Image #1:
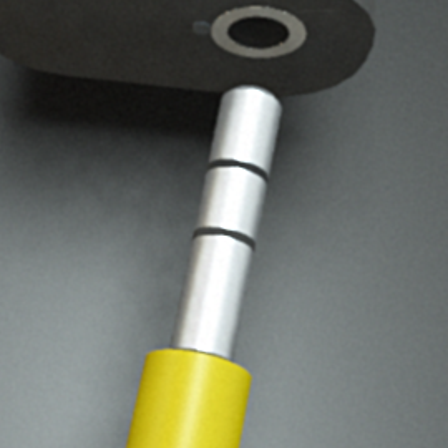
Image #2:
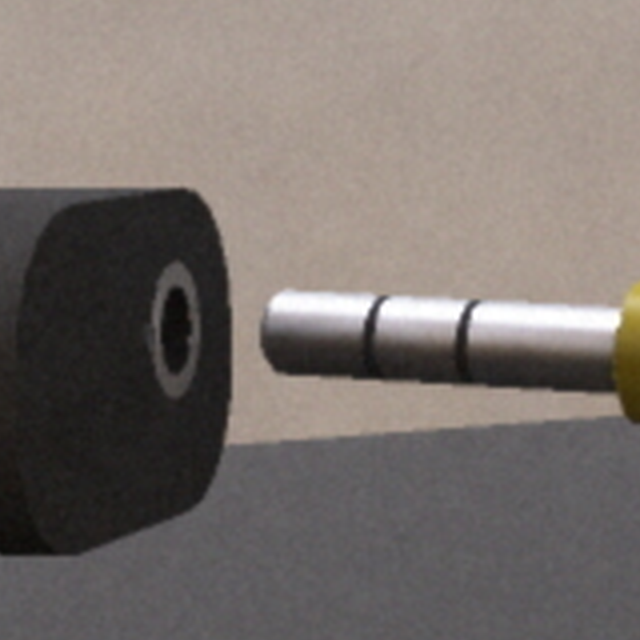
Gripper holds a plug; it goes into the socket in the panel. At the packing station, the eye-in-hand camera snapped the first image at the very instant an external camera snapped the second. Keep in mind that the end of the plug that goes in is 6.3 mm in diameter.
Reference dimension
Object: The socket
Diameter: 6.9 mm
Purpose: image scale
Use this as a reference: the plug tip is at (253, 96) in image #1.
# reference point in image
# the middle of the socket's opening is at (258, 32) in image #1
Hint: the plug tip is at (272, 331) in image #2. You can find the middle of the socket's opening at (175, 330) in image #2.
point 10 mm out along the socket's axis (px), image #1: (254, 113)
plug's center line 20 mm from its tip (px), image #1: (217, 271)
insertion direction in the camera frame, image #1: [0.06, -0.88, 0.46]
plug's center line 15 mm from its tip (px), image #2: (453, 342)
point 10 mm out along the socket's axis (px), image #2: (299, 330)
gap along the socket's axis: 7.9 mm
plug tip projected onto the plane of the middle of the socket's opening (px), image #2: (174, 332)
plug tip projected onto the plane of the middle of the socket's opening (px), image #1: (256, 33)
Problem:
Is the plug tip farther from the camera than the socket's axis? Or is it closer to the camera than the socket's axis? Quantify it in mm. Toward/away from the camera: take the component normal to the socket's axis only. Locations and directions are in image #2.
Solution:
0.2 mm closer
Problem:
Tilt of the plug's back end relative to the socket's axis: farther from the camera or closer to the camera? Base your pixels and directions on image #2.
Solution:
closer
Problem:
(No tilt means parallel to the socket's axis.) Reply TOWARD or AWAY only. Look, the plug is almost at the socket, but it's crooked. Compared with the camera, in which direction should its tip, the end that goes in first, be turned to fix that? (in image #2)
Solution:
TOWARD
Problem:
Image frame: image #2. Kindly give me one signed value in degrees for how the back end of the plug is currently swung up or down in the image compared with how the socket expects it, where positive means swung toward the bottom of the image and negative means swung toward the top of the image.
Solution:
+2.9°
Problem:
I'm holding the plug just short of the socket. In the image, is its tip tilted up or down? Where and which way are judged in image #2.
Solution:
Up
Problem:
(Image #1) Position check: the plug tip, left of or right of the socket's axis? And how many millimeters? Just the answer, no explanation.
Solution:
0.2 mm left
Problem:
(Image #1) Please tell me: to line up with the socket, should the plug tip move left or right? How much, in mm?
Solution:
0.2 mm right
